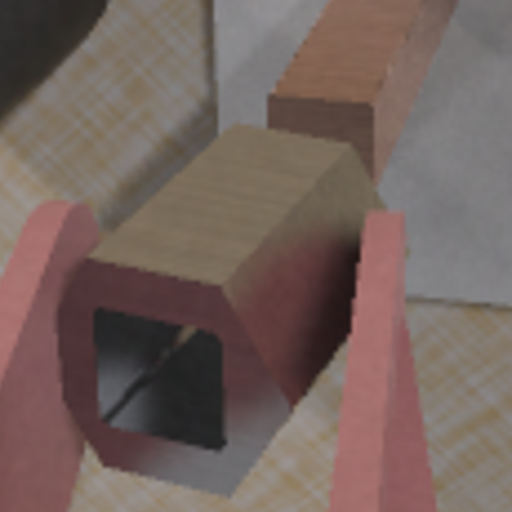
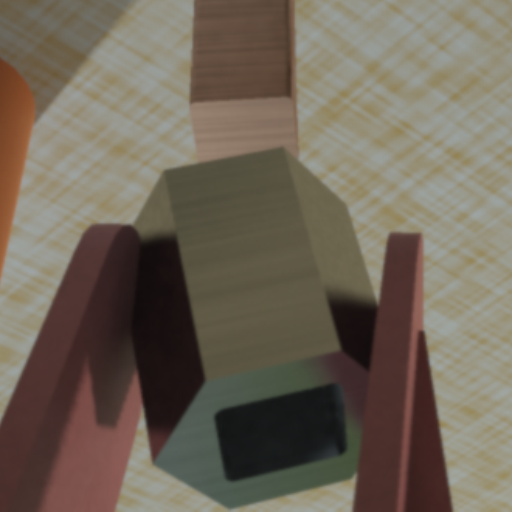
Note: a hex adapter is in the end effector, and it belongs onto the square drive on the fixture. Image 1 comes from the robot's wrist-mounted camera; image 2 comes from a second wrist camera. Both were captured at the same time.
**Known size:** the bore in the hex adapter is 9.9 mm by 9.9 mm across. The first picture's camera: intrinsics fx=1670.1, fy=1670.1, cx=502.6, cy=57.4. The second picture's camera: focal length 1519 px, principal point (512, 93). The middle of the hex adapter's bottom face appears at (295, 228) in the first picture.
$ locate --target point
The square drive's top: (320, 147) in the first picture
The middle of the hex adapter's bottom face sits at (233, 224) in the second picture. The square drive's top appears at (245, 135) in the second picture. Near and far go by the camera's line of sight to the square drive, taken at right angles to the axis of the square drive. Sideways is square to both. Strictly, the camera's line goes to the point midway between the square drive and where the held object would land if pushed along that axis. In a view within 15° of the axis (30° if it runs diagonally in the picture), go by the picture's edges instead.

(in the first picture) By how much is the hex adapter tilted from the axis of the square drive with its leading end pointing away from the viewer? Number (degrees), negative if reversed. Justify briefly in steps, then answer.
If it were straight, the hex adapter would be seen about 33° from end-on
It's seen about 38° from end-on
Its back end leans 38 - 33 = 5° away from the viewer, so its leading end points toward the viewer
Final answer: -5

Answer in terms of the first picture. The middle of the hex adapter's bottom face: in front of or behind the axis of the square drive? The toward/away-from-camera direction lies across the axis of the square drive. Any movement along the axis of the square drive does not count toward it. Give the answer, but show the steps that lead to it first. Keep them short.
The first picture: leading end at (295, 228), square drive at (320, 147)
The second picture: leading end at (233, 224), square drive at (245, 135)
Let g be the gap along the axis, d the offset away from the first picture's camera, and s the offset to the right in the first picture
s ≈ 1.2 mm
In the first picture it looks 6.7 mm out along the axis: 0.5 g + 0.87 d - 0.01 s = 6.7
In the second picture it looks 7.9 mm out along the axis: 0.71 g - 0.67 d - 0.23 s = 7.9
Solving: g = 12.2 mm, d = 0.7 mm
Final answer: behind

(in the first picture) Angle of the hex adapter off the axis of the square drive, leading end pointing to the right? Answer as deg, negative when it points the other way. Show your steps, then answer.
Leading end at (295, 228)
20 mm back along its center line: (177, 360)
If it were straight, that would be at (225, 366)
The difference has a component of 46.1 px to the left
At about 14.25 px/mm, that's 46.1 / 14.25 = 3.2 mm
Its back end leans asin(3.2 / 20) = 9° that way, so its leading end points to the right
Final answer: 9

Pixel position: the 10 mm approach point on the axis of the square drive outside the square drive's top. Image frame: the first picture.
(292, 201)

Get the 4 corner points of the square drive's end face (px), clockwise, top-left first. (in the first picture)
(266, 93), (374, 103), (373, 200), (269, 190)

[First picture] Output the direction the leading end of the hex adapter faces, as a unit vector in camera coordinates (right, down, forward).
[0.31, -0.38, 0.87]

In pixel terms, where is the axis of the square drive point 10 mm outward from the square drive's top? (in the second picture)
(244, 214)

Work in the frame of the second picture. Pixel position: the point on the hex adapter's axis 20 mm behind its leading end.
(276, 407)

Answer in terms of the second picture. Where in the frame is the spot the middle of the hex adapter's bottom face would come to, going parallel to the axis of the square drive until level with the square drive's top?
(235, 127)

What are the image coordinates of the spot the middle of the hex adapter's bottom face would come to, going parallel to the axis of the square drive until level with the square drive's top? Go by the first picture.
(330, 160)
